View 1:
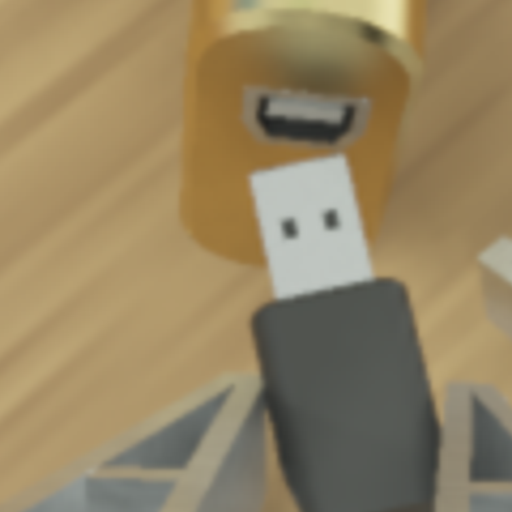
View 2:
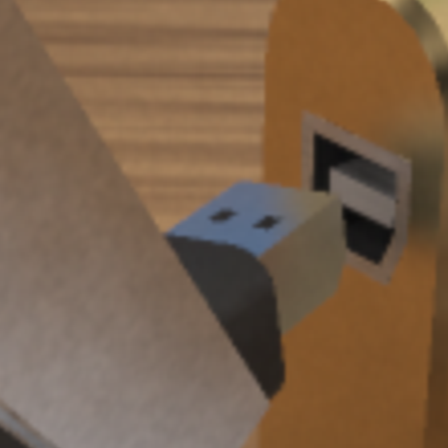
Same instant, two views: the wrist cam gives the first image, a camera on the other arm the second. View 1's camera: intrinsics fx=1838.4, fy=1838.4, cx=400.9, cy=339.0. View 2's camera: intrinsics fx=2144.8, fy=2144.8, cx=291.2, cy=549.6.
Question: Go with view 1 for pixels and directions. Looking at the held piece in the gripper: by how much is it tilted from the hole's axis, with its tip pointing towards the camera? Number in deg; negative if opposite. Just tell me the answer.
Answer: 1
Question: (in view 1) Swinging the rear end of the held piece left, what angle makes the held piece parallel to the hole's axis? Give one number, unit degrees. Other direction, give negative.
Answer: 16
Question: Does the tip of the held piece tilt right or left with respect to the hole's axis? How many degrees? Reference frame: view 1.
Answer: Left, 16°
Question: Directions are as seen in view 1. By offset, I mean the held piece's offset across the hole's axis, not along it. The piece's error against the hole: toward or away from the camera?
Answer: Away
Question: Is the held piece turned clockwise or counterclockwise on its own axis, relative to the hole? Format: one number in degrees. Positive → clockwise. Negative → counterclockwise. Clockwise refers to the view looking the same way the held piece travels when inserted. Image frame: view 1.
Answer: -9
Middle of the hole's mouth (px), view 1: x=304, y=120
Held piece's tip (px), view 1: x=299, y=179
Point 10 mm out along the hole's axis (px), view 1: x=295, y=226
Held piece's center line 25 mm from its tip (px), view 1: x=362, y=456
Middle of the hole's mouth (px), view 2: x=353, y=202
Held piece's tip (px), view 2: x=297, y=236
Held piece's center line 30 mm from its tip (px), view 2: x=25, y=441
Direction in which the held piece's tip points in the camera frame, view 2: [0.53, -0.50, 0.69]
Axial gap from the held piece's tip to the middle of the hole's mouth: 5.2 mm
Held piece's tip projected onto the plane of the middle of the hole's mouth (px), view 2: x=353, y=213
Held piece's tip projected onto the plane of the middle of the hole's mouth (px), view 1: x=303, y=125
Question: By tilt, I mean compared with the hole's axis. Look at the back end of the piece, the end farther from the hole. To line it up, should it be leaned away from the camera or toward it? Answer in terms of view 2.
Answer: Away
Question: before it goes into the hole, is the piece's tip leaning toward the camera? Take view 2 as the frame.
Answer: no
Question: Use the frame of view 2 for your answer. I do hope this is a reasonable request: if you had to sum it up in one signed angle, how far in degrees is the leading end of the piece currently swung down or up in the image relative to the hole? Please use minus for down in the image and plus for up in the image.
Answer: +10°
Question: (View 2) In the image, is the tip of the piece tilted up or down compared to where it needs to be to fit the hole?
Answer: up
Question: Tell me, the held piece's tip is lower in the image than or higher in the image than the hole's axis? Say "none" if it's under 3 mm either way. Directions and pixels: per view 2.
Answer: none
